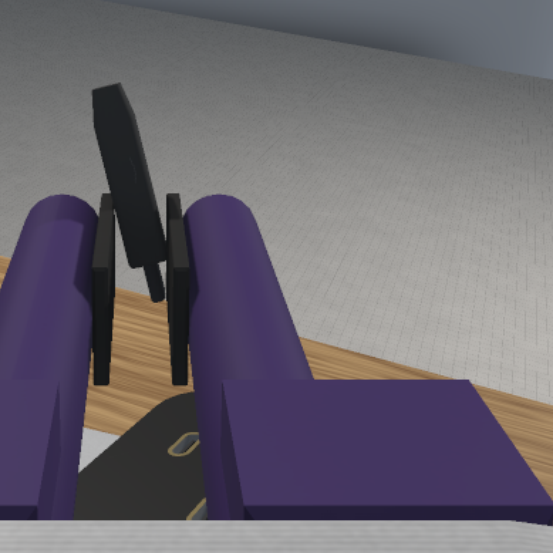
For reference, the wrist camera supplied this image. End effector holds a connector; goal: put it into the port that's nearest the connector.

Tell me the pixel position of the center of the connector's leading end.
[158, 296]
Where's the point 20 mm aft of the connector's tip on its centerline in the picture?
[131, 188]
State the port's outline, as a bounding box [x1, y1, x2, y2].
[191, 498, 222, 524]
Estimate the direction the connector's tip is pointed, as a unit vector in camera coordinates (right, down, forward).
[0.24, 0.96, 0.14]
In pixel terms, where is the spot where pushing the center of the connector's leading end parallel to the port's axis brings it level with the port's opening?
[181, 507]
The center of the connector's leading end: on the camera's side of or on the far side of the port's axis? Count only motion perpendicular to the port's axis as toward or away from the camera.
Far side
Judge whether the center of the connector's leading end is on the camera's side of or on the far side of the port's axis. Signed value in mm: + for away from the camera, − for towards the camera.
2.1
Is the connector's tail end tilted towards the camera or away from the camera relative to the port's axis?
Away
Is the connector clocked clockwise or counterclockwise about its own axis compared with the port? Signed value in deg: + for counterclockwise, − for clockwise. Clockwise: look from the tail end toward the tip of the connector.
30
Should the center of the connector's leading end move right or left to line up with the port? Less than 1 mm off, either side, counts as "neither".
Right
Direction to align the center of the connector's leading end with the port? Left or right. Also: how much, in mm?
4.6 mm right
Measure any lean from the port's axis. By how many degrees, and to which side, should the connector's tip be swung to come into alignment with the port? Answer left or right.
8 degrees, left
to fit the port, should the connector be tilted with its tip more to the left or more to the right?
left
